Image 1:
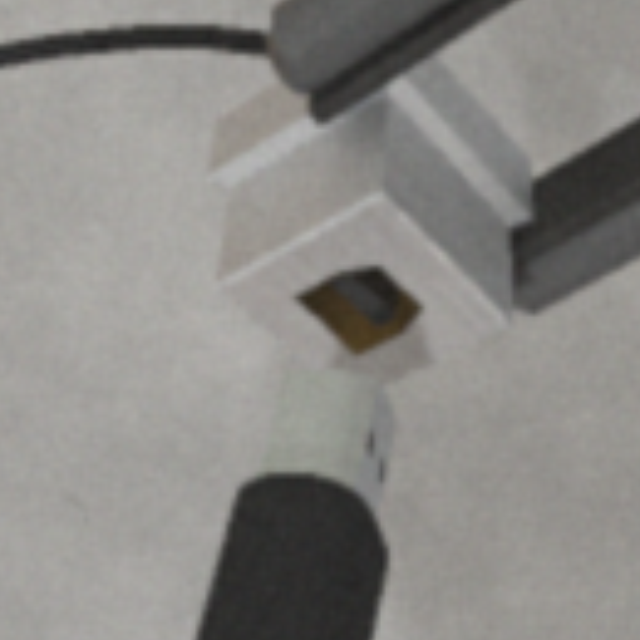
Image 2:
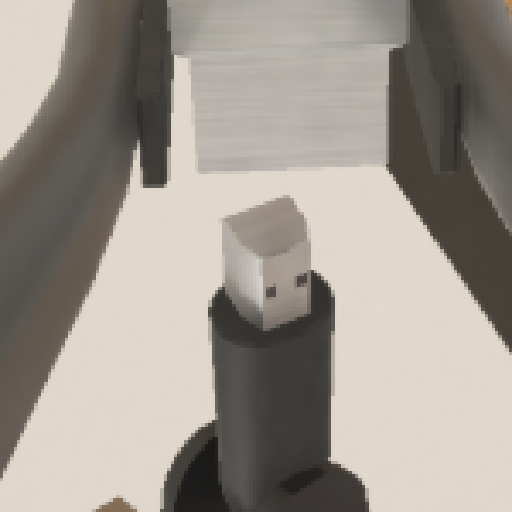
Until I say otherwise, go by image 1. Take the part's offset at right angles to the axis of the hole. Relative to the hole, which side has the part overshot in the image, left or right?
Left
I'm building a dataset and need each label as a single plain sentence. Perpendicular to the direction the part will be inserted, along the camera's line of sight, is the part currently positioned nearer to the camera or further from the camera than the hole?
It is positioned nearer to the camera.
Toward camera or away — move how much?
2.0 mm away from the camera.
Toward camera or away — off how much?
2.0 mm toward the camera.
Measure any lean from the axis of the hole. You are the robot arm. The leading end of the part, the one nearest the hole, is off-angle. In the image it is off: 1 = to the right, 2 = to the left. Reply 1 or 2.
1
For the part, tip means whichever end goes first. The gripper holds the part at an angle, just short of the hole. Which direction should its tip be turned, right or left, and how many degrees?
Left, 8 degrees
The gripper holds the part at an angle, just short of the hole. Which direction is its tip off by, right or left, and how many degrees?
Right, 8 degrees
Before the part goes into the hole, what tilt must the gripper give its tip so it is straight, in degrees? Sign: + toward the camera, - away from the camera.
-6°
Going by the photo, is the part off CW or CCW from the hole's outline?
It's off 24° CW.
